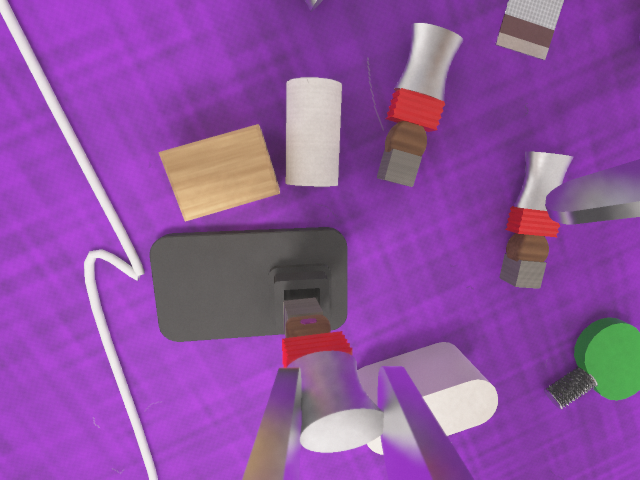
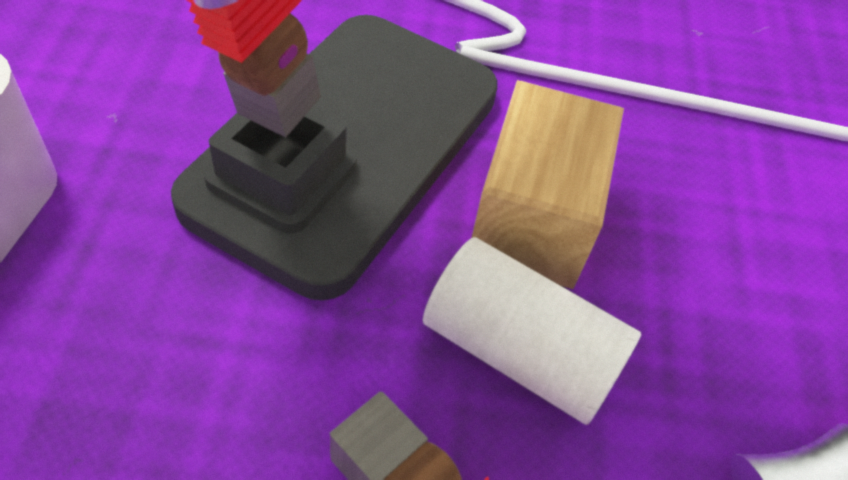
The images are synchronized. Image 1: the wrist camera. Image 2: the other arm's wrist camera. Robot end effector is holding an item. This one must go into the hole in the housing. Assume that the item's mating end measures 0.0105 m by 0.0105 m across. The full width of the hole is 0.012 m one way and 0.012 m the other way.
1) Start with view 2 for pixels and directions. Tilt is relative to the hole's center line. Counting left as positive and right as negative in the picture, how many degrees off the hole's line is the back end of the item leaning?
7°
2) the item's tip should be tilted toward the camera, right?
yes
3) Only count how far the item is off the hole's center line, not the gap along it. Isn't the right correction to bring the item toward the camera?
Yes
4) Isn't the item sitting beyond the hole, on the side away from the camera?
Yes
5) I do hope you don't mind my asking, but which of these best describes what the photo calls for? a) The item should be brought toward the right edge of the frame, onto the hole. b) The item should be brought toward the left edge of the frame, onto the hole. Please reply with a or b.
b
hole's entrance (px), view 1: [302, 305]
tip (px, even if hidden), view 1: [299, 313]
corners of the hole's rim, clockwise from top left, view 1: [283, 290], [319, 287], [320, 321], [285, 323]
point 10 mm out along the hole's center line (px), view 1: [304, 318]
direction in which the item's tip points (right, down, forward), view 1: [-0.25, -0.27, 0.93]
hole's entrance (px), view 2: [278, 132]
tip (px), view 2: [279, 107]
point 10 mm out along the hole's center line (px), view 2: [275, 92]
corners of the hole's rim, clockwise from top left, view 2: [230, 138], [271, 99], [325, 127], [285, 167]
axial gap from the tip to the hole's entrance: 5 mm
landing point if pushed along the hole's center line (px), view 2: [281, 127]
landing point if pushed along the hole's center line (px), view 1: [298, 307]
